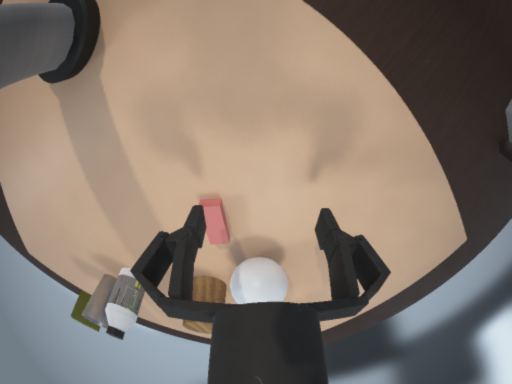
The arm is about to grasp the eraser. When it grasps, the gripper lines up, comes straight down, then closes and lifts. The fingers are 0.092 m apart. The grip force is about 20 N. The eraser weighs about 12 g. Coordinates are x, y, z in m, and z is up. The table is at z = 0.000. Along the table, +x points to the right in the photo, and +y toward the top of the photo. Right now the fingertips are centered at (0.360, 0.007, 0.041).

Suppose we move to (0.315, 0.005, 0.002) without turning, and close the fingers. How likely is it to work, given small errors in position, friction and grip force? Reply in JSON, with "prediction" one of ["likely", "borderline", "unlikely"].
{"prediction": "borderline"}

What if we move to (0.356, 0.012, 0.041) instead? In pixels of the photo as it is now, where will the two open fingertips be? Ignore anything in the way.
(199, 212) and (313, 215)

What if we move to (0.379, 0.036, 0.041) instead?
(223, 187) and (346, 191)
